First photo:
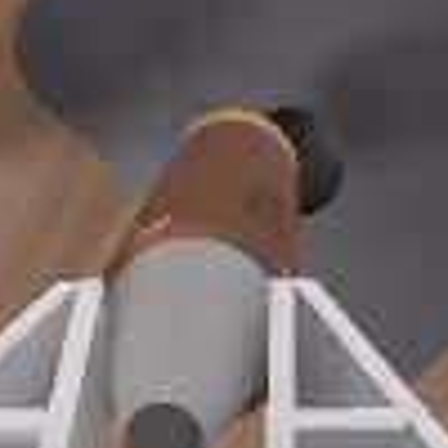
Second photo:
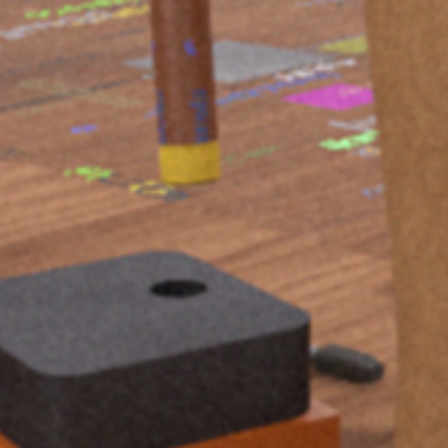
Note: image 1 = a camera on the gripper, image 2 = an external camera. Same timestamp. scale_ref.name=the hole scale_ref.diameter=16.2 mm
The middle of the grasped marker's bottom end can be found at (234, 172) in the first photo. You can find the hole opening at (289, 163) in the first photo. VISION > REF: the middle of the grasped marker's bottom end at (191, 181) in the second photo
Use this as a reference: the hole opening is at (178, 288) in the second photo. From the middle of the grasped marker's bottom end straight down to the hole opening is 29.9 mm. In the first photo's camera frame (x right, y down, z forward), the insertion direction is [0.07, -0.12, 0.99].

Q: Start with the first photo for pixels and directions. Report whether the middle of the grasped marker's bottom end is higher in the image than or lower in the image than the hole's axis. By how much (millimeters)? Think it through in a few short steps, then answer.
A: Leading end at (234, 172), hole at (289, 163)
Gap along the axis ≈ 29.9 mm
Pushed straight in, it lands at (261, 161)
Its miss has a component of 1.6 px toward the top of the picture
Scale that way ≈ 6.92 px/mm
Offset = 1.6 / 6.92 = 0.2 mm
Answer: 0.2 mm higher

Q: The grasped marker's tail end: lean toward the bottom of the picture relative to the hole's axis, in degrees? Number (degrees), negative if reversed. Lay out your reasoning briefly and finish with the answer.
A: Leading end at (234, 172)
50 mm back along its center line: (211, 260)
If it were straight, that would be at (162, 201)
The difference has a component of 59.3 px toward the bottom of the picture
At about 11.11 px/mm, that's 59.3 / 11.11 = 5.3 mm
Its tail end leans asin(5.3 / 50) = 6° that way, so its leading end points toward the top of the picture
Answer: 6

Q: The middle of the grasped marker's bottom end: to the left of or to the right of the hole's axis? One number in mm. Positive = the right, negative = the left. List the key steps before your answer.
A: Leading end at (234, 172), hole at (289, 163)
Gap along the axis ≈ 29.9 mm
Pushed straight in, it lands at (261, 161)
Its miss has a component of 28.5 px to the left
Scale that way ≈ 6.87 px/mm
Offset = 28.5 / 6.87 = 4.1 mm
Answer: -4.1

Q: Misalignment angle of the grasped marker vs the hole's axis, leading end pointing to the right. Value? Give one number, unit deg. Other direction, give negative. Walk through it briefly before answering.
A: Leading end at (234, 172)
50 mm back along its center line: (211, 260)
If it were straight, that would be at (162, 201)
The difference has a component of 47.5 px to the right
At about 11.05 px/mm, that's 47.5 / 11.05 = 4.3 mm
Its tail end leans asin(4.3 / 50) = 5° that way, so its leading end points to the left
Answer: -5
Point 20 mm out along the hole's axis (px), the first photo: (275, 170)
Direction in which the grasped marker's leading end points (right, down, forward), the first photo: [-0.01, -0.22, 0.97]
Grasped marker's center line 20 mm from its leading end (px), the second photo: (186, 105)
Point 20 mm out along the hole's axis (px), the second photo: (177, 217)
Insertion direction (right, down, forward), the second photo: [0.03, 0.92, 0.40]
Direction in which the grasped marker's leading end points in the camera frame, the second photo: [0.08, 0.96, 0.27]
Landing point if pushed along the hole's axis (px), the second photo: (193, 290)
